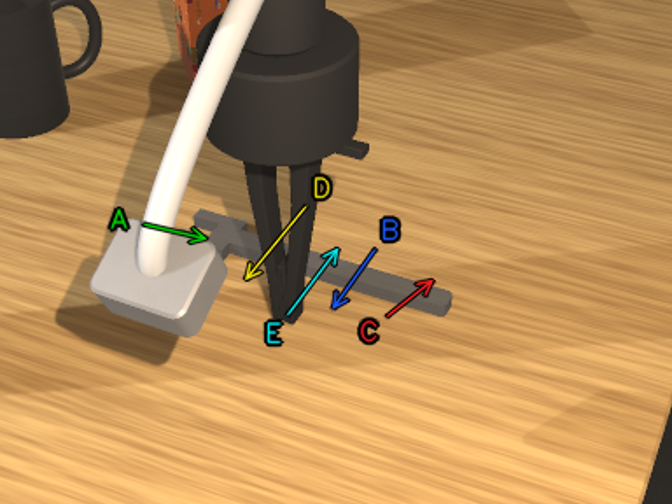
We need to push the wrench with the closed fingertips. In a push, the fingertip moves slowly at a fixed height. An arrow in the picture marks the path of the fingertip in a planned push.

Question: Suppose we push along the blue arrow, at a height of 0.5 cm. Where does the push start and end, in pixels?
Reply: From (374, 249) to (333, 307)

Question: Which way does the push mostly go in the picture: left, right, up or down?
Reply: down

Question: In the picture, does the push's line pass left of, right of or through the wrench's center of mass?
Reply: Right of it

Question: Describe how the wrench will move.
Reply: It slides, and turns clockwise by about 30° (seen from above).
